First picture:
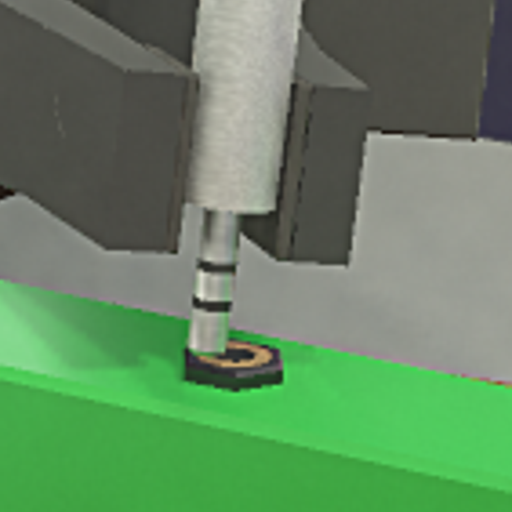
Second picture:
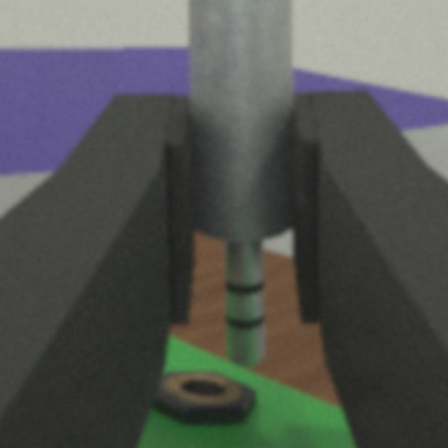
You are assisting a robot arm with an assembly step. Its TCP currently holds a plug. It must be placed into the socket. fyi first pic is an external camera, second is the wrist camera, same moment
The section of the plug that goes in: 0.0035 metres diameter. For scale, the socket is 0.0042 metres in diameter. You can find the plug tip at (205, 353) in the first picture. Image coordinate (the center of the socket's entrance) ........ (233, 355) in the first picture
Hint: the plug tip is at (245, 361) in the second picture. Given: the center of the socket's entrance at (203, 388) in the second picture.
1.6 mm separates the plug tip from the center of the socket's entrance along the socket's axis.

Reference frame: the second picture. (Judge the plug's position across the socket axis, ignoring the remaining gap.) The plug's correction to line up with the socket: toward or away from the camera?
Toward

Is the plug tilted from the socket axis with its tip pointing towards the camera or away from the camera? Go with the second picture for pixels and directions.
away

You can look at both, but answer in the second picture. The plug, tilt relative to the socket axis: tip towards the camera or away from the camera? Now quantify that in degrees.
away, 5°

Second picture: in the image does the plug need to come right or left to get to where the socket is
left

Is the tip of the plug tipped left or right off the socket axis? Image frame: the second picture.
right
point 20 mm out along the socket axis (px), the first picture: (242, 144)
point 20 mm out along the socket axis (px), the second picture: (224, 179)
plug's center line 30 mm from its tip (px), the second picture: (240, 52)
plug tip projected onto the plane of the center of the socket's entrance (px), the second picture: (244, 377)
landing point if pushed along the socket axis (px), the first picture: (204, 370)

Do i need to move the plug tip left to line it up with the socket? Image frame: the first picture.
no

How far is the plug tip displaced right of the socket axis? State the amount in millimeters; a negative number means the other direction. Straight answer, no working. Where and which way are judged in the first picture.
-3
